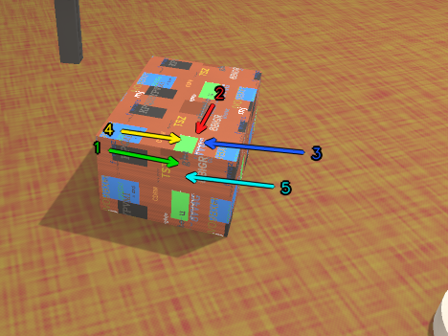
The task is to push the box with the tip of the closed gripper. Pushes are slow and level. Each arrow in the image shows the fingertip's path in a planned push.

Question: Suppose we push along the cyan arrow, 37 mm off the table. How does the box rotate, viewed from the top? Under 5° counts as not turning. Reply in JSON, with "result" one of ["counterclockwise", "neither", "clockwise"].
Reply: {"result": "clockwise"}
